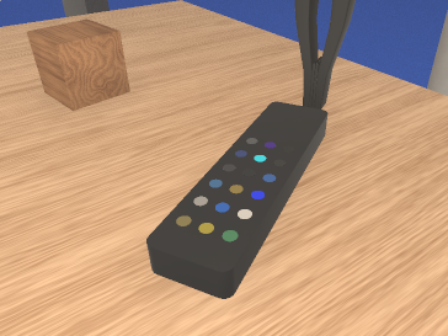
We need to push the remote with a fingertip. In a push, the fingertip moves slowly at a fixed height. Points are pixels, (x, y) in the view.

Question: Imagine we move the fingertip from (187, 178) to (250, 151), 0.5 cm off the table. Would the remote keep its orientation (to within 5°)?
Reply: No
